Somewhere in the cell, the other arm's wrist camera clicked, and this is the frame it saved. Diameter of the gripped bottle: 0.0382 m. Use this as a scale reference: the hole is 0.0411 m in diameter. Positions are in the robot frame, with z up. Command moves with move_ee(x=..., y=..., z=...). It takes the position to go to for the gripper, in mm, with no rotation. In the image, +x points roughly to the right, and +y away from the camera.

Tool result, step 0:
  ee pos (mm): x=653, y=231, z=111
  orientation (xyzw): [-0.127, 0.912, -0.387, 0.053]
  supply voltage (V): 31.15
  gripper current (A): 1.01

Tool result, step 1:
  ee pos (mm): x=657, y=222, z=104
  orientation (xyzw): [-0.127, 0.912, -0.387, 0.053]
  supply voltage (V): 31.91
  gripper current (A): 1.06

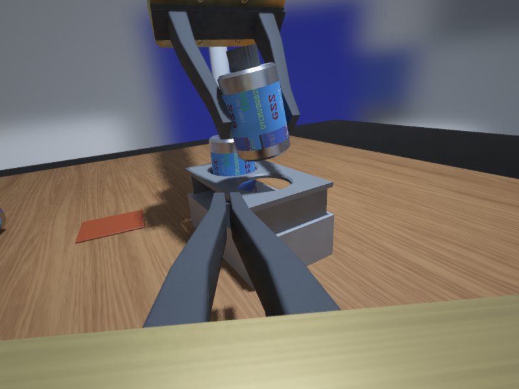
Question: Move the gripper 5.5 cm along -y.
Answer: move_ee(x=657, y=167, z=104)
